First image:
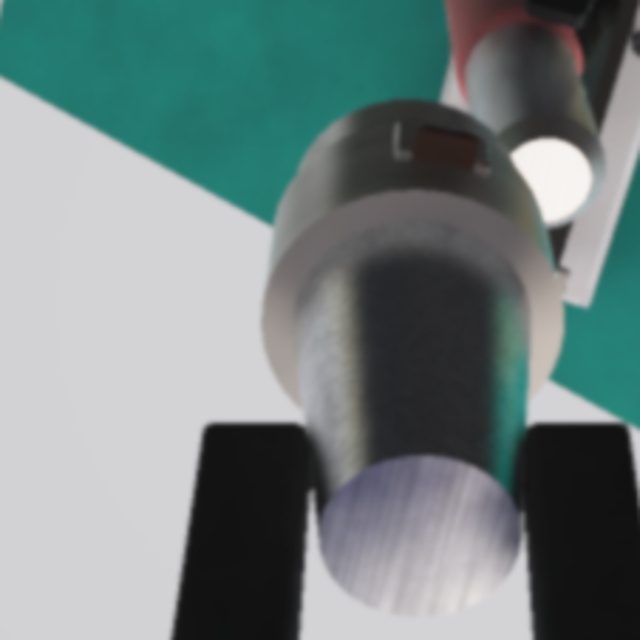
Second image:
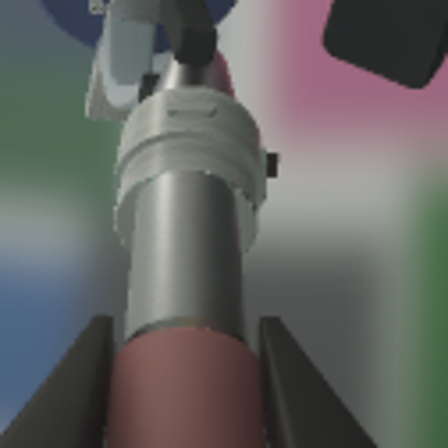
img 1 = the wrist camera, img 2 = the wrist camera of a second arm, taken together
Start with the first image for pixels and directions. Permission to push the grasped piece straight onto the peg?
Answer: Not yet. Swing the grasped piece's back end 2.3 degrees further from the camera, pivoting on its leading end. Shift the grasped piece 1.4 cm to the right and 0.5 cm further from the camera. Then slide it straight on.

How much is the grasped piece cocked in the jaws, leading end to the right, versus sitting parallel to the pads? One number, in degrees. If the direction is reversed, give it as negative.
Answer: -1.2
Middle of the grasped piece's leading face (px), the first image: (408, 206)
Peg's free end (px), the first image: (545, 181)
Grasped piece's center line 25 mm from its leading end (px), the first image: (412, 336)
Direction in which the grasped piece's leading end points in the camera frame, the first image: [-0.02, -0.49, 0.87]
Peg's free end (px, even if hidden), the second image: (187, 199)
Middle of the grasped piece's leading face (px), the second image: (186, 226)
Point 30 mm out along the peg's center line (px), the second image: (187, 87)
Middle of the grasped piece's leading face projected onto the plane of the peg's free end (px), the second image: (185, 274)
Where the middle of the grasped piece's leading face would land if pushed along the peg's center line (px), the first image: (405, 156)

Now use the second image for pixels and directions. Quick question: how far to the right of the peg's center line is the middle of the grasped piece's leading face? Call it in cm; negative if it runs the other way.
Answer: 0.0

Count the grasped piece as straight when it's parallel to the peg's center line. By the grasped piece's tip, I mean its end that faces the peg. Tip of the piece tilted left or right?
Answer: Left

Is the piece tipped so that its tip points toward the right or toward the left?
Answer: Its tip points toward the left.
